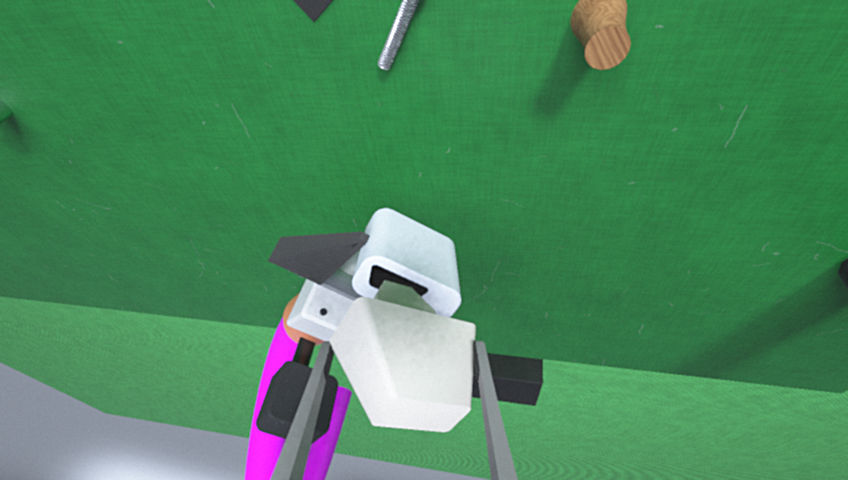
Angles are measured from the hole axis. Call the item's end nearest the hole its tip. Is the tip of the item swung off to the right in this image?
No.
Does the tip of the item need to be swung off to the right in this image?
Yes.
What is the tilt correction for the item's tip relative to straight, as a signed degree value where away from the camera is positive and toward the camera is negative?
+6°
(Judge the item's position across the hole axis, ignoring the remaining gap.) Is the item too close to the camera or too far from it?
Too close
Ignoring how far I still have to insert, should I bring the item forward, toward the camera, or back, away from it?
I should bring it back.
